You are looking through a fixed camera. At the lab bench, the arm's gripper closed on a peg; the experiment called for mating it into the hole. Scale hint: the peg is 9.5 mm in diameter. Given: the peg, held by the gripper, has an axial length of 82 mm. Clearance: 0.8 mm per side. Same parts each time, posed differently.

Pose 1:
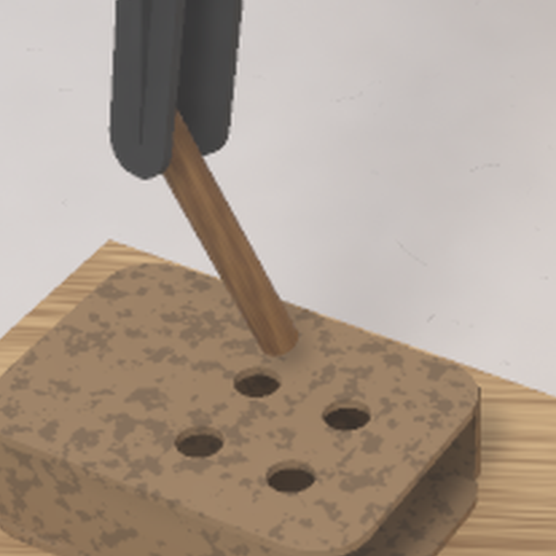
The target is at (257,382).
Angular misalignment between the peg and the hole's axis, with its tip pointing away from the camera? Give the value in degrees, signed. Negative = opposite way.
10.1
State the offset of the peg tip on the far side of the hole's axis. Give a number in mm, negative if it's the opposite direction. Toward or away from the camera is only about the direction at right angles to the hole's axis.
2.3
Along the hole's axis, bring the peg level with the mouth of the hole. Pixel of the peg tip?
(282,374)
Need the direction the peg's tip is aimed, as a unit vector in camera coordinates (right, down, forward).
[0.28, 0.63, 0.72]

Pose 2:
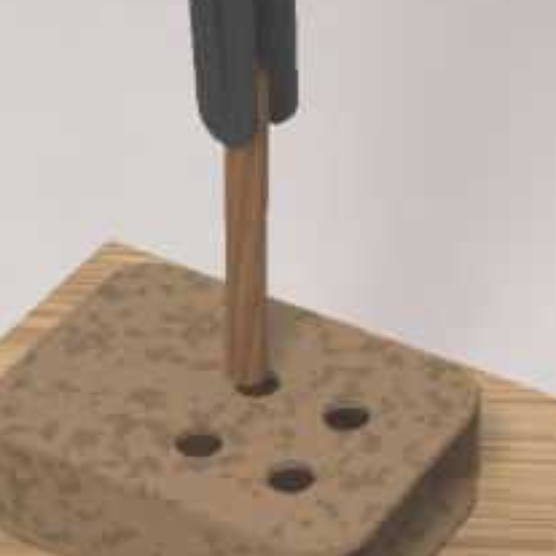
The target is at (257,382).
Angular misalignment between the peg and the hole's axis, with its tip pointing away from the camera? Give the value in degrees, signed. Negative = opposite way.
-4.5
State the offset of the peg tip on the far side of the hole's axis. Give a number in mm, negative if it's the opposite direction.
-2.3
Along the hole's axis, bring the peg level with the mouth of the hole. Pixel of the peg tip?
(247,388)
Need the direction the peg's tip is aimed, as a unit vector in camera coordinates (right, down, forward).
[-0.04, 0.84, 0.54]

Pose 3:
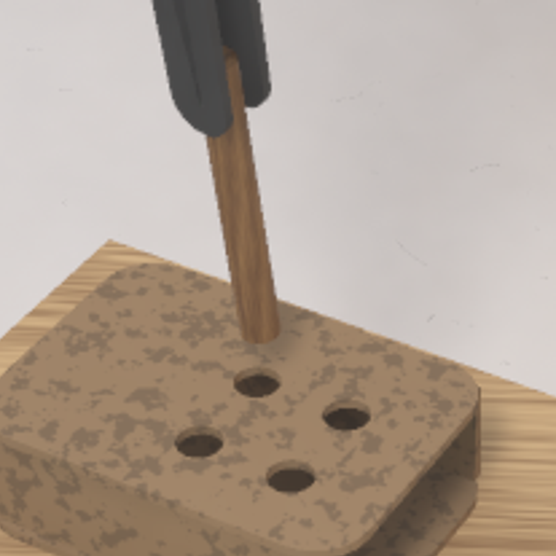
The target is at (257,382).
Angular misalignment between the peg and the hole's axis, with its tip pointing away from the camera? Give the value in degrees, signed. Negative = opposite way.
5.3
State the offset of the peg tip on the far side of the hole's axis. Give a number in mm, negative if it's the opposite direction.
2.0
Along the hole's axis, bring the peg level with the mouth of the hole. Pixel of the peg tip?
(263,376)
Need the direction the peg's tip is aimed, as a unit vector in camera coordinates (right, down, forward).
[0.07, 0.73, 0.68]

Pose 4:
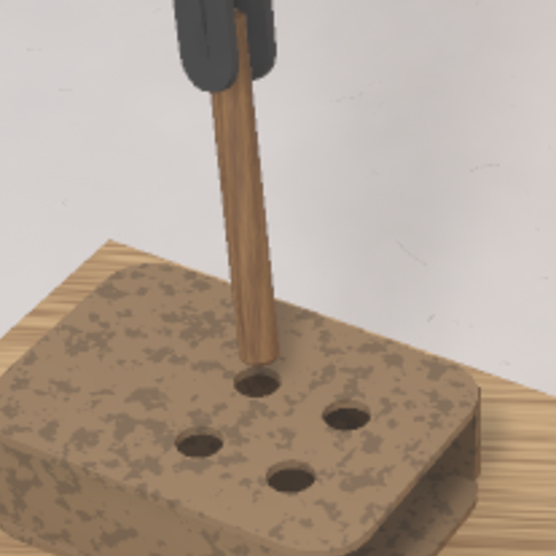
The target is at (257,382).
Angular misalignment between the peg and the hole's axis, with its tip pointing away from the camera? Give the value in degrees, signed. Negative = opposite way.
-20.0
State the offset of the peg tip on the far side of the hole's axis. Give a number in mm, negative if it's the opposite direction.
-3.0
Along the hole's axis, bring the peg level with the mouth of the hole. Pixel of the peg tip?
(261,389)
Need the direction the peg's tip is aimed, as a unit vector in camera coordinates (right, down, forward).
[0.08, 0.95, 0.30]

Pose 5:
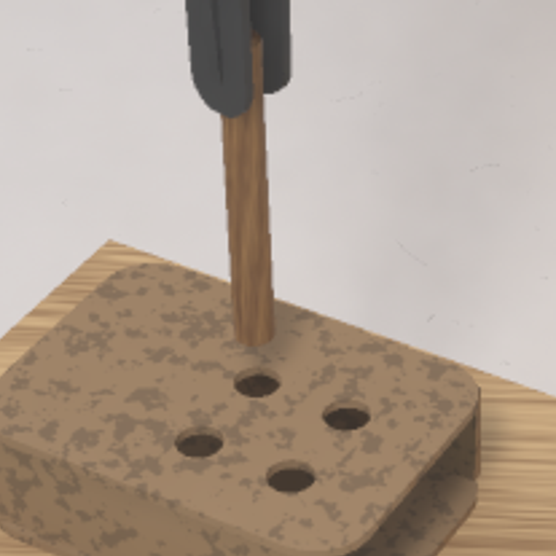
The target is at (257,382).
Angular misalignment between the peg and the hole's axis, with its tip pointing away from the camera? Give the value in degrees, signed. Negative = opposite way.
0.0
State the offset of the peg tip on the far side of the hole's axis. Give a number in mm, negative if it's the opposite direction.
0.0
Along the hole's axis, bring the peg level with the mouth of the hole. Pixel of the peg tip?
(257,382)
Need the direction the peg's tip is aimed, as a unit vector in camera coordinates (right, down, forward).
[-0.01, 0.80, 0.60]

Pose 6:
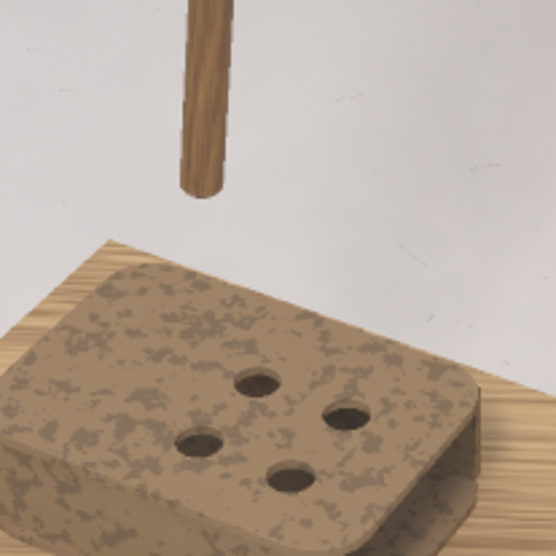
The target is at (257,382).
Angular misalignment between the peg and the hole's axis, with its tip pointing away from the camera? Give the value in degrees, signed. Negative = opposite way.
-0.1
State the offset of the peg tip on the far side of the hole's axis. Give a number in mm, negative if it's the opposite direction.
-5.0
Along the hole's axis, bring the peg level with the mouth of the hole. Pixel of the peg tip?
(215,398)
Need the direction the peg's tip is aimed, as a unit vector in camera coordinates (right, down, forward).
[-0.10, 0.80, 0.59]

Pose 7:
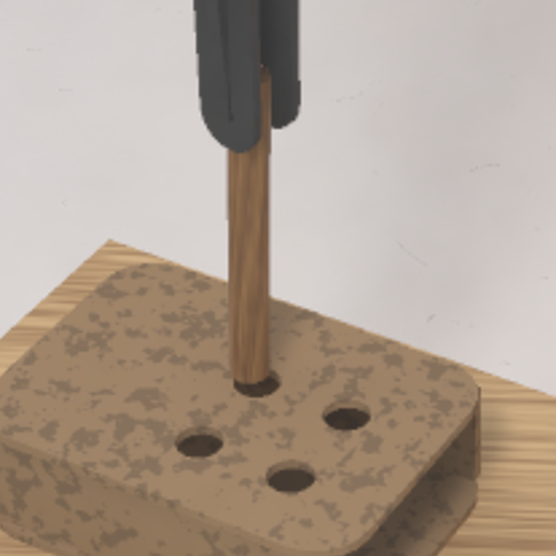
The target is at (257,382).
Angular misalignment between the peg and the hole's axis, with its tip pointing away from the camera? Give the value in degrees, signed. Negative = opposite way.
-2.5
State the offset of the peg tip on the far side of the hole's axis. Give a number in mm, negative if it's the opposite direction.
0.5
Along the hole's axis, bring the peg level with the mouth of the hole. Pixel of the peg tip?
(249,381)
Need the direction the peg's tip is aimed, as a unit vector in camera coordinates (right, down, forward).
[-0.04, 0.82, 0.57]

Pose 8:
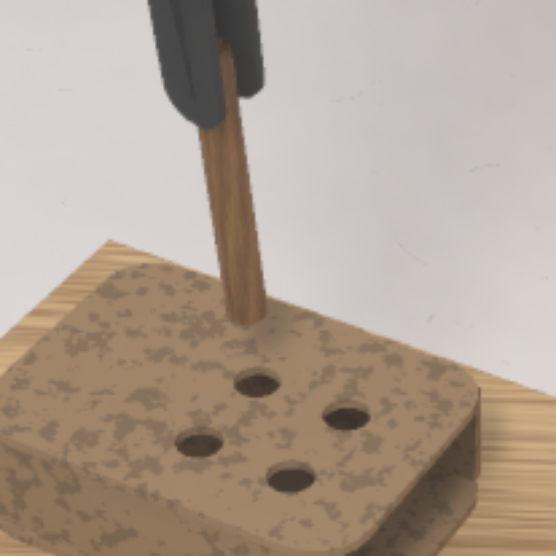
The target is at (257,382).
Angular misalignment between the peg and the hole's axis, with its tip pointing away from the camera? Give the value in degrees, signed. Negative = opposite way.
9.2
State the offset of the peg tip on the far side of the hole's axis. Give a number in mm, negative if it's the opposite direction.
1.4
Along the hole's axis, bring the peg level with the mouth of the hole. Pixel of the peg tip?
(251,378)
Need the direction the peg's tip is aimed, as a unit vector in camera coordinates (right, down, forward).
[0.04, 0.69, 0.73]
